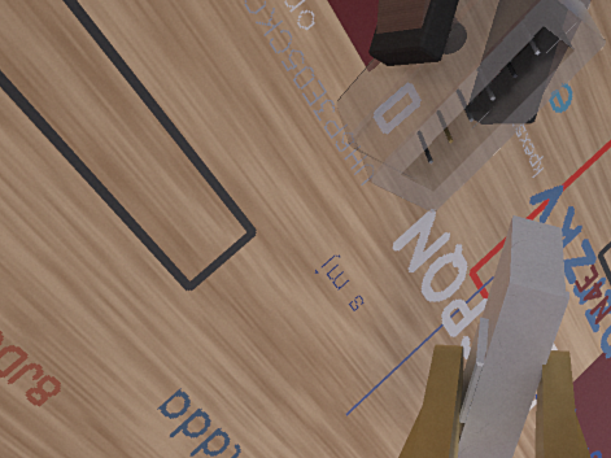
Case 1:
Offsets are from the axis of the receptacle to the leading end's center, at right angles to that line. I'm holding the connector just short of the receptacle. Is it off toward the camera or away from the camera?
It's off away from the camera.
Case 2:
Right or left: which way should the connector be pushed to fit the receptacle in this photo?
It should be pushed to the right.
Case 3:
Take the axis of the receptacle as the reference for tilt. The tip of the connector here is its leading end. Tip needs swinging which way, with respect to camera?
Toward the camera.
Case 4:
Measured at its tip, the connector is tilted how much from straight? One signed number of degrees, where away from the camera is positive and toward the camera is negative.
+29°
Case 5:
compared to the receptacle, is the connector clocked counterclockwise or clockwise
counterclockwise
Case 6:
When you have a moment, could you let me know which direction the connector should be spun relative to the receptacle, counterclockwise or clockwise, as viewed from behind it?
Clockwise
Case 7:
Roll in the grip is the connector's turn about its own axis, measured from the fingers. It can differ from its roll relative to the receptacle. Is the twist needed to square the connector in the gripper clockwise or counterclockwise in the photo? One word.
counterclockwise
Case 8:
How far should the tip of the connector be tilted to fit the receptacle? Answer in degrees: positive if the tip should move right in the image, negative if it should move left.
-11°
